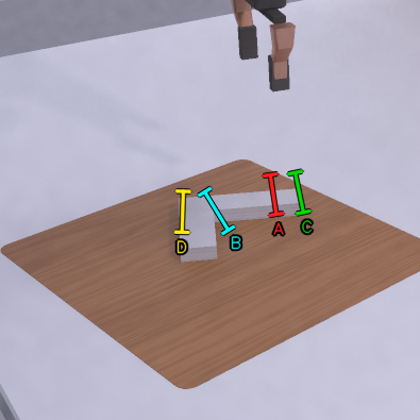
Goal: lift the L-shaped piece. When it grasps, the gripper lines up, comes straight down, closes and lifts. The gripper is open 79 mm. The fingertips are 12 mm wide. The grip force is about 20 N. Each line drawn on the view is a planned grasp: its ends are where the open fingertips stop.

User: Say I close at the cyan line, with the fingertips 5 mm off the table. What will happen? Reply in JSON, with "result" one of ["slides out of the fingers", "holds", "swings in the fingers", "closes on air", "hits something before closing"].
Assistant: {"result": "holds"}
